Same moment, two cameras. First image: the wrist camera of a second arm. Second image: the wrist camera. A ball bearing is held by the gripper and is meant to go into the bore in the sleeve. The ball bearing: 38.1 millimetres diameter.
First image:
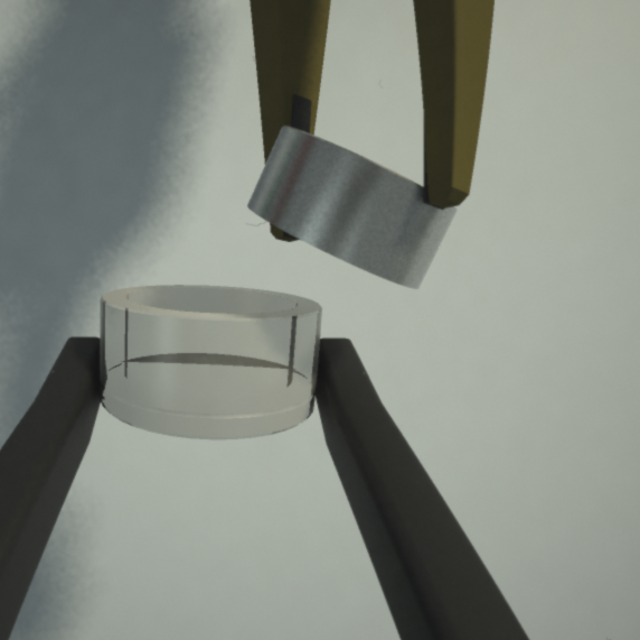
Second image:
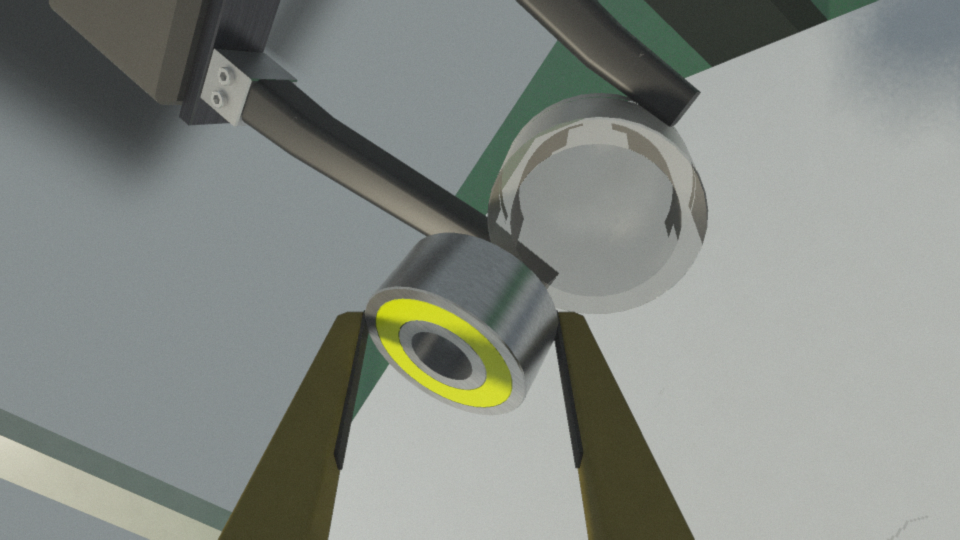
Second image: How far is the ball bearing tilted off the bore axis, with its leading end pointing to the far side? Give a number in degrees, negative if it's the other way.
-16

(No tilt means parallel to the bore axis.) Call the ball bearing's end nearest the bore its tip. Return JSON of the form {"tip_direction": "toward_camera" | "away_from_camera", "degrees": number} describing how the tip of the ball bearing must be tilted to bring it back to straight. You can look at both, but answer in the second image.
{"tip_direction": "away_from_camera", "degrees": 16}

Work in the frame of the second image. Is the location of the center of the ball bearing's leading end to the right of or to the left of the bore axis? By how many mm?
22.1 mm left

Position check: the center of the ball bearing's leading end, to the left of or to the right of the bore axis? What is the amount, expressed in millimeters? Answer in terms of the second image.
22.1 mm left

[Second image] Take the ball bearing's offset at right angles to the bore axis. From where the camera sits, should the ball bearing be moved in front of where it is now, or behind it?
in front

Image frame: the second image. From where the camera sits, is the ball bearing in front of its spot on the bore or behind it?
behind

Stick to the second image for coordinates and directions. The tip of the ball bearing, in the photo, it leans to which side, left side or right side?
right

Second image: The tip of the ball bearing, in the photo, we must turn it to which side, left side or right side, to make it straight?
left
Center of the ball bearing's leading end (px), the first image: [334, 244]
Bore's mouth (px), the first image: [211, 298]
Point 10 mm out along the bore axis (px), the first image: [213, 254]
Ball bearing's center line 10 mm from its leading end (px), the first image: [355, 199]
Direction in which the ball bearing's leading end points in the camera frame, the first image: [-0.40, 0.87, 0.29]
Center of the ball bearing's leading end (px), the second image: [479, 299]
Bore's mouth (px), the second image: [593, 226]
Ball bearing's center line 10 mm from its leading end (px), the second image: [458, 331]
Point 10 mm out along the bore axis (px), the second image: [592, 246]
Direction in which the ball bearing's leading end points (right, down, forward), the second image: [0.45, -0.64, 0.62]
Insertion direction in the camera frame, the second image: [0.18, -0.50, 0.85]
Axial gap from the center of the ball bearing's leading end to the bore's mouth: 14.2 mm
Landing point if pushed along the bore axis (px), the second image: [489, 269]
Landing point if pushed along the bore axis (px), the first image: [329, 314]

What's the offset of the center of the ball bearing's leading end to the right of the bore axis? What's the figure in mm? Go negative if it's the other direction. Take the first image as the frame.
25.1

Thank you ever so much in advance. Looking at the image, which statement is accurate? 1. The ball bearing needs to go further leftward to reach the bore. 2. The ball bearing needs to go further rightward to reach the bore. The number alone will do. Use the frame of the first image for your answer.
1
